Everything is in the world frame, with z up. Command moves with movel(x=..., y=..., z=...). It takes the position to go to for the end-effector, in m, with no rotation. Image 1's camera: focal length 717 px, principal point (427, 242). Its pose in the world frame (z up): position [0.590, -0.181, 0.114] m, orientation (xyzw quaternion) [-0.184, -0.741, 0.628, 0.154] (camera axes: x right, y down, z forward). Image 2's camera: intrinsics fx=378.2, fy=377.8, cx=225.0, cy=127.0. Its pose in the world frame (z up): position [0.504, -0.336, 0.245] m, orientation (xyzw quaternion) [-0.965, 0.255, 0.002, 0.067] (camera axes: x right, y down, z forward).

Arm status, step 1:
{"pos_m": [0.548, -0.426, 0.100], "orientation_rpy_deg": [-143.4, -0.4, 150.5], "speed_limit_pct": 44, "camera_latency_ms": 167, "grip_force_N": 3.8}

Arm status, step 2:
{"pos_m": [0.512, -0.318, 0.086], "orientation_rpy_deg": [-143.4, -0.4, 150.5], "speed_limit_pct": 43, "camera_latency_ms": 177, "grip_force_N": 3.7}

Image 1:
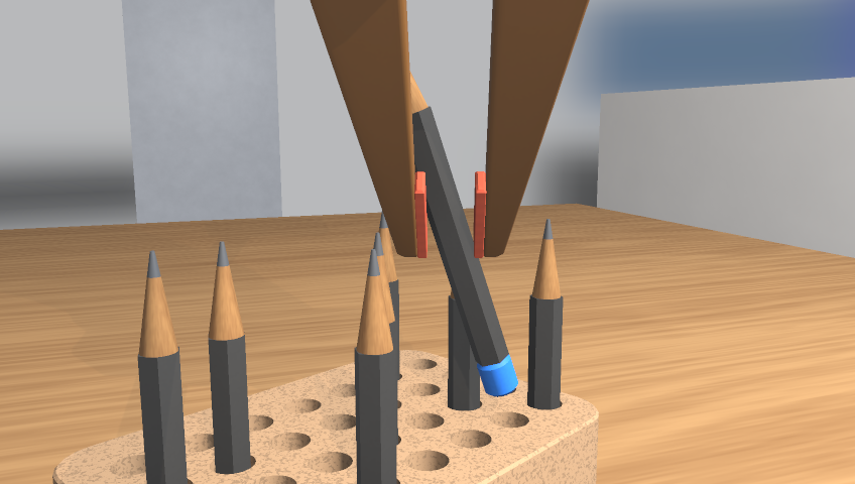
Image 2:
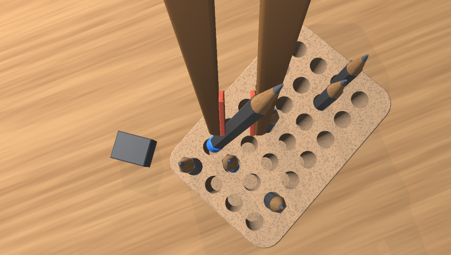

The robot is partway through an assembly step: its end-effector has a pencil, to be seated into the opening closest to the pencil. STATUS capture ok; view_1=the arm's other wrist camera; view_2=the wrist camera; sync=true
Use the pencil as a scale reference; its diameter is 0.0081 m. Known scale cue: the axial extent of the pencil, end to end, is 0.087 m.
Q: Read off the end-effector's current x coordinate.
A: 0.512

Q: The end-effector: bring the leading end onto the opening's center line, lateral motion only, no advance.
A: movel(x=0.510, y=-0.317, z=0.086)

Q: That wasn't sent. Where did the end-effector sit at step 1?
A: [0.548, -0.426, 0.100]
